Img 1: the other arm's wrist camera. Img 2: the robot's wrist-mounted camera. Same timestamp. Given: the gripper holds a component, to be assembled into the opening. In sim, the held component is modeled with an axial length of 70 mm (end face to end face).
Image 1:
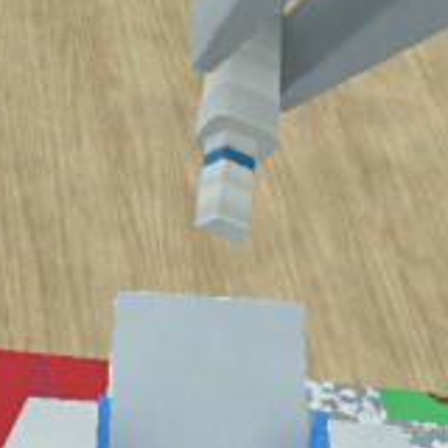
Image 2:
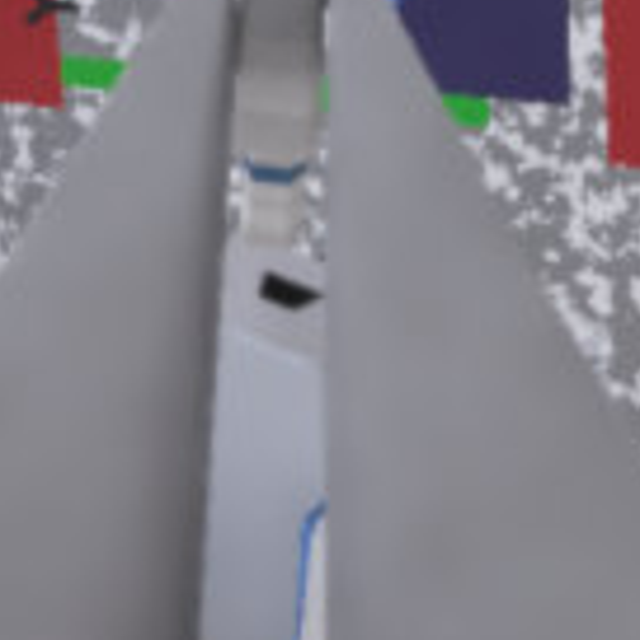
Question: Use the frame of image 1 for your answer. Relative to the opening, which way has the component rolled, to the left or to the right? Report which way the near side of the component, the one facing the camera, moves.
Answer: Right
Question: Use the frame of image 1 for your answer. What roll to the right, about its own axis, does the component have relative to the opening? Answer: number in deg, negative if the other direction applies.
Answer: 24
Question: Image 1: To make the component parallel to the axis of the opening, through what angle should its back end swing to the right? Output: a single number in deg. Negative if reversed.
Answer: -5
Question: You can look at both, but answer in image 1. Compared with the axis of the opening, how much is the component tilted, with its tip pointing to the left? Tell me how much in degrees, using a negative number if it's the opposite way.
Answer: 5
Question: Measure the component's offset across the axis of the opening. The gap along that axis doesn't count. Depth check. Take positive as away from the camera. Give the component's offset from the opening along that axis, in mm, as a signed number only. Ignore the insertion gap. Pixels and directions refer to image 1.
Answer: -4.0
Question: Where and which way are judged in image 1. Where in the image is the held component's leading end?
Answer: [226, 230]
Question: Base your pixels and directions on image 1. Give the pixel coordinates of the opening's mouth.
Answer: [207, 335]
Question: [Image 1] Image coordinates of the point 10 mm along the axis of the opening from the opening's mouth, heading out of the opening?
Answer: [208, 250]
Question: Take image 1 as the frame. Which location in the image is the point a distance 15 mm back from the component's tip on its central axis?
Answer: [238, 116]
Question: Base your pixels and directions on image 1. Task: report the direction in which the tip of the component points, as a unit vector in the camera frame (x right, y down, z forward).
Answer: [-0.18, 0.75, -0.64]
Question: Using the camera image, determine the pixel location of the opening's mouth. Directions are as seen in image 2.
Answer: [285, 293]
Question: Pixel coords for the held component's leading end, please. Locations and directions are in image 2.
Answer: [268, 241]
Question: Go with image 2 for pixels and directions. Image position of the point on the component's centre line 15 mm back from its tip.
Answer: [276, 101]
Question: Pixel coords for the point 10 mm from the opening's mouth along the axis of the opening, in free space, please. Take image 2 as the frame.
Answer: [282, 203]
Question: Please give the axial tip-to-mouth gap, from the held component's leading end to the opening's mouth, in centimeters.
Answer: 0.93 cm
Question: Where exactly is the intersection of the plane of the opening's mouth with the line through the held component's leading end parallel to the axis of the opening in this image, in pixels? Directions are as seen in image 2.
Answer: [271, 326]
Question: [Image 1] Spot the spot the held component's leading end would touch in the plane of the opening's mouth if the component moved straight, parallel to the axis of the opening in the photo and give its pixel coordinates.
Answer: [226, 310]
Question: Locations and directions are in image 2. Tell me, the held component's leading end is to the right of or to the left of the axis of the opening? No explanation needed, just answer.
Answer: Left
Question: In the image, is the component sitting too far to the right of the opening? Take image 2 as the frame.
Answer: No
